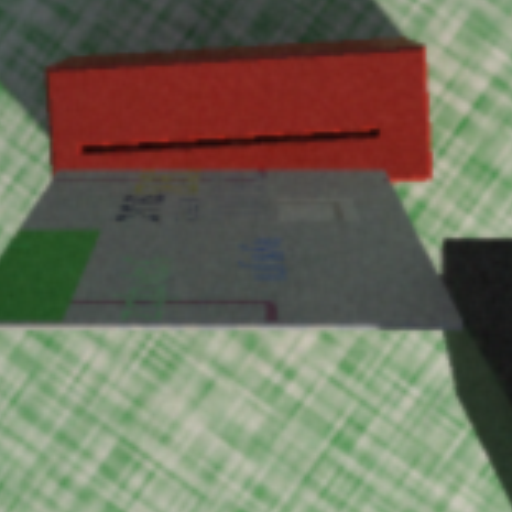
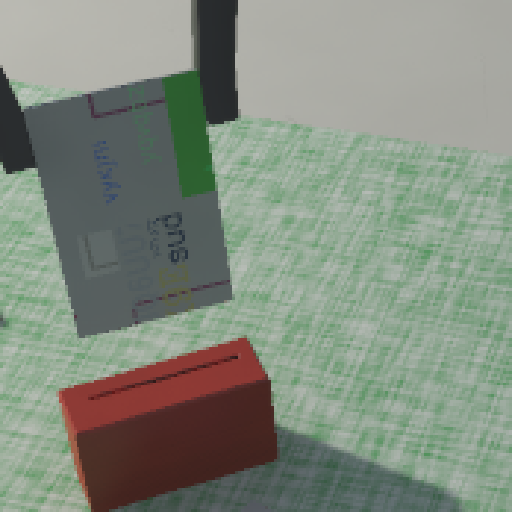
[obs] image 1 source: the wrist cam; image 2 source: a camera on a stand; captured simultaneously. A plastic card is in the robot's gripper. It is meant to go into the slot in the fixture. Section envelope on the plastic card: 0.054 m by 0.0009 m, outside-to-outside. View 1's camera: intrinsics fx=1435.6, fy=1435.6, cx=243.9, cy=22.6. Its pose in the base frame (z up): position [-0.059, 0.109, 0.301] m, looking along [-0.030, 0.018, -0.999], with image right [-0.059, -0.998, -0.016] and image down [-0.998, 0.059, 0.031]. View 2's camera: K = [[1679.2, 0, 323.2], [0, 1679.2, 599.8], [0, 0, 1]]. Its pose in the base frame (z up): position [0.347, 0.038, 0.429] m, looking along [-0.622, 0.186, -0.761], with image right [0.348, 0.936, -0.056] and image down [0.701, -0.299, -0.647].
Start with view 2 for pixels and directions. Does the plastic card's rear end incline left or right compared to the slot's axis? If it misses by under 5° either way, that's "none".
none
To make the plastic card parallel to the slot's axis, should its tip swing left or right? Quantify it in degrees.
1° left
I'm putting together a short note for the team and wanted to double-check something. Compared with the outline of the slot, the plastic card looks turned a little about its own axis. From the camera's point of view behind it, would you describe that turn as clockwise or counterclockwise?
Clockwise
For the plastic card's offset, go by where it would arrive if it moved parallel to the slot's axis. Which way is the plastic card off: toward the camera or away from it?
Away from the camera, 2 mm.
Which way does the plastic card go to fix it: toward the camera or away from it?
Toward the camera, 2 mm.
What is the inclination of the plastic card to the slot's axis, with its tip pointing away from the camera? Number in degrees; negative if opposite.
-3
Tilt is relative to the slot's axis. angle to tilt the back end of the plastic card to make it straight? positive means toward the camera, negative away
+3°
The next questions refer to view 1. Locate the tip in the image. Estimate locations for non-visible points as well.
[221, 171]
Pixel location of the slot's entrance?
[228, 141]
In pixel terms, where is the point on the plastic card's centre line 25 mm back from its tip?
[219, 204]
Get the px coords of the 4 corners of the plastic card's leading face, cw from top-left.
[67, 169], [376, 169], [376, 174], [67, 174]
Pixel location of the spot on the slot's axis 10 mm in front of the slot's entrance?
[227, 147]
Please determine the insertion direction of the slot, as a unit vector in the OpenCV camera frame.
[0.02, -0.03, 1.00]
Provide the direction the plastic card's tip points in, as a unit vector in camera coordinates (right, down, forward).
[0.00, -0.09, 1.00]
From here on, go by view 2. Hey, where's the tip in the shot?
[156, 319]
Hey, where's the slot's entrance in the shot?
[165, 376]
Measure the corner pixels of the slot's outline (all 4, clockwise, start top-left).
[92, 396], [236, 355], [237, 357], [93, 398]
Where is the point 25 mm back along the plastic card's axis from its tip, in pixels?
[144, 257]
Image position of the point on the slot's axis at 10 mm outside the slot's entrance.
[161, 354]
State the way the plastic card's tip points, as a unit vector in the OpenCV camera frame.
[0.09, 0.68, 0.73]
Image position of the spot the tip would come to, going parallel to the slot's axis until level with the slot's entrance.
[165, 372]
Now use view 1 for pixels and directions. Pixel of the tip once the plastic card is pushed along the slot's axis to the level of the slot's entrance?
[225, 154]
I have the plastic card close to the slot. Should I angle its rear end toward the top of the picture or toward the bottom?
Top
